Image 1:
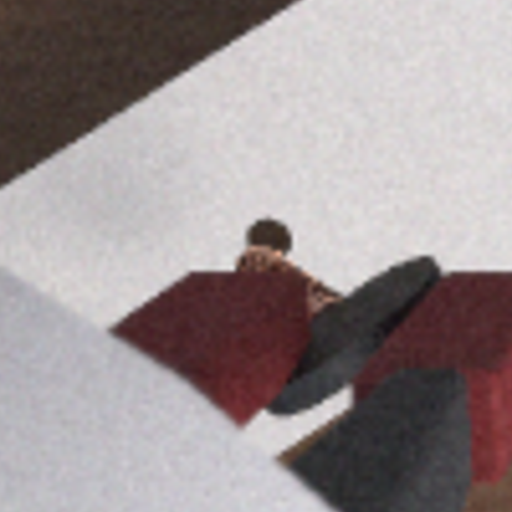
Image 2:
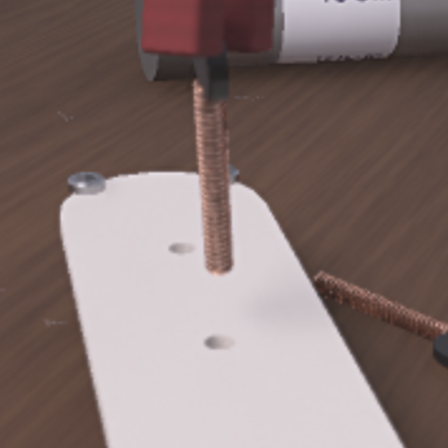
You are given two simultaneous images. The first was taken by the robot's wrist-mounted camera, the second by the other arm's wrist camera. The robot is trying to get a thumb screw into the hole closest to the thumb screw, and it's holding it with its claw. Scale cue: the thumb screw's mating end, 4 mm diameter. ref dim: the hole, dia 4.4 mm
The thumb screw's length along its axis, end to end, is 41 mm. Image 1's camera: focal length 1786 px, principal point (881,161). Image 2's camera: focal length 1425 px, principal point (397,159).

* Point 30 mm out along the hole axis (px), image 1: (234,316)
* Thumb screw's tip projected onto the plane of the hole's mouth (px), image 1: (268,241)
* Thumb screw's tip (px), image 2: (219,267)
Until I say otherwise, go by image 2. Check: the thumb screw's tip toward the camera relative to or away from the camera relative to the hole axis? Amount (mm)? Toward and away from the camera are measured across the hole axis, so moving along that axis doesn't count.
0 mm
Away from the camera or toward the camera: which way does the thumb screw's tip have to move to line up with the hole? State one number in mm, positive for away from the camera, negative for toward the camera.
0
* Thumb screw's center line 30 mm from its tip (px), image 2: (209,82)
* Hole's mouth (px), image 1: (268,241)
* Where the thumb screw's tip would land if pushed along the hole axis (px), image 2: (219,342)
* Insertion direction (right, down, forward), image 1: [-0.24, -0.15, 0.96]
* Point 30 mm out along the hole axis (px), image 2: (221,139)
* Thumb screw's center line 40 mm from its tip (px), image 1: (369,347)
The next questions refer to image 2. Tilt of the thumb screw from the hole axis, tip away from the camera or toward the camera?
Away
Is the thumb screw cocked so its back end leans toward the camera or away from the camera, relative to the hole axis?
Toward
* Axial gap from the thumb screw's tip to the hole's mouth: 12 mm
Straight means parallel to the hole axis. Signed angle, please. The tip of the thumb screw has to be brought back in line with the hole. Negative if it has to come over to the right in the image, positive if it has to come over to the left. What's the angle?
3°
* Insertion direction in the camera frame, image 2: [-0.05, 0.93, 0.35]
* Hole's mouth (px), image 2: (219,342)
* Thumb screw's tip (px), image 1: (257,267)
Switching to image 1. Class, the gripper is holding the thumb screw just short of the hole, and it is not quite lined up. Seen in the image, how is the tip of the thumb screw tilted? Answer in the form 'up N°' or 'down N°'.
down 3°
